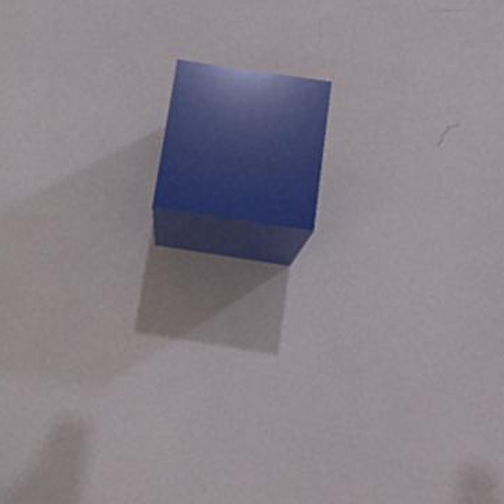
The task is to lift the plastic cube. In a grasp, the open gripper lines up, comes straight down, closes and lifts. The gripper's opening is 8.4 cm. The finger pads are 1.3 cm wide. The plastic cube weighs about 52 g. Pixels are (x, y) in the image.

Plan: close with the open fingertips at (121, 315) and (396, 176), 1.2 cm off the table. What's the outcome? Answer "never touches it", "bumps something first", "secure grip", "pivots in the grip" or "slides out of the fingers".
slides out of the fingers
